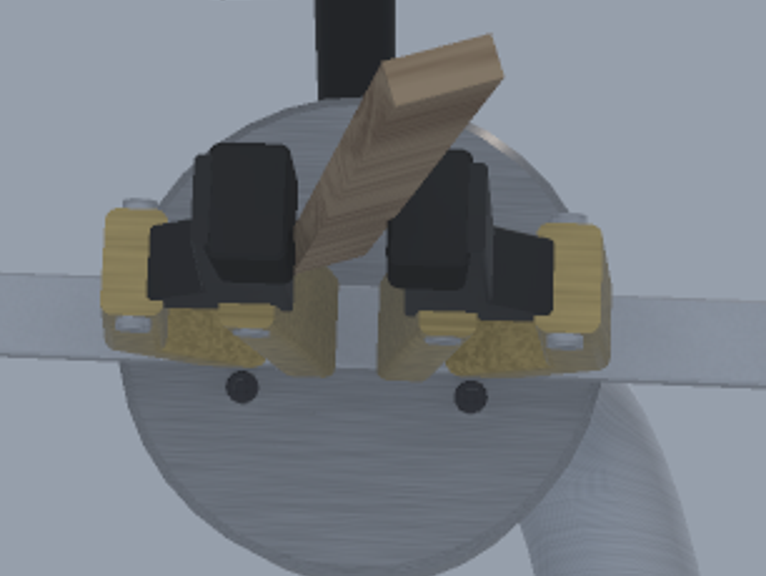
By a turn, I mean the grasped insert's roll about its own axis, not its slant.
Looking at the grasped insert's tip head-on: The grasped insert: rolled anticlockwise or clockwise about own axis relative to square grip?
anticlockwise
